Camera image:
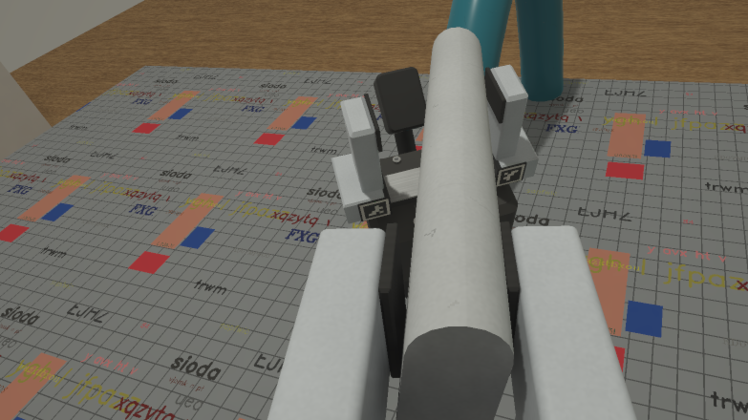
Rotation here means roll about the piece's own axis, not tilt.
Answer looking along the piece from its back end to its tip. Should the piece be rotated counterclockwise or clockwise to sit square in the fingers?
Counterclockwise
